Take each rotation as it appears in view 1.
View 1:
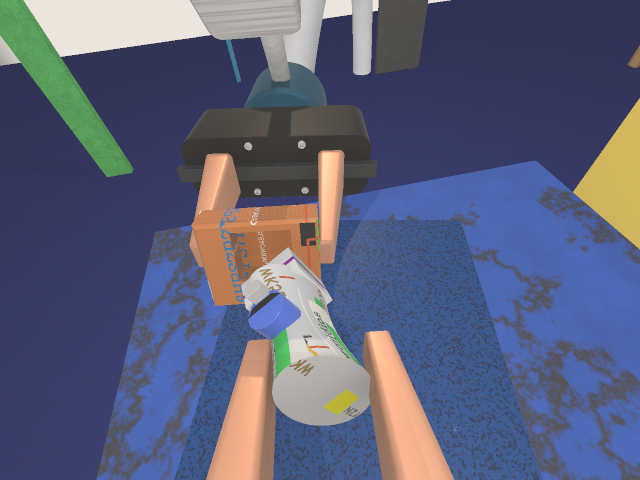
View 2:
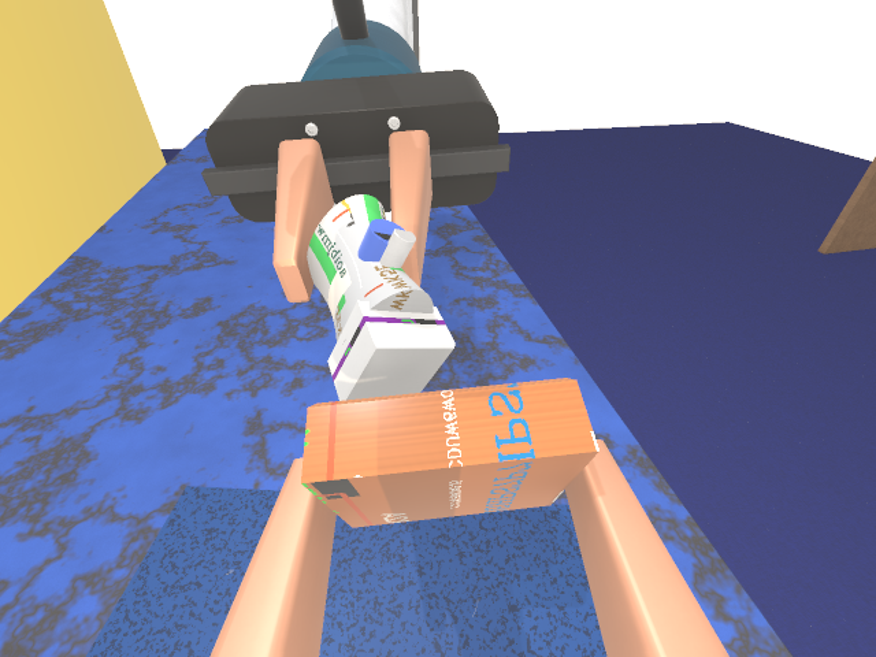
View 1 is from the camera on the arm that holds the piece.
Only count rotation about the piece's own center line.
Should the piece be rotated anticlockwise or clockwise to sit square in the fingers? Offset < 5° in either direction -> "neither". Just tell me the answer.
Clockwise

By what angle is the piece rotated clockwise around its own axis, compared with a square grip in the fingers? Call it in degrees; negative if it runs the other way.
-32
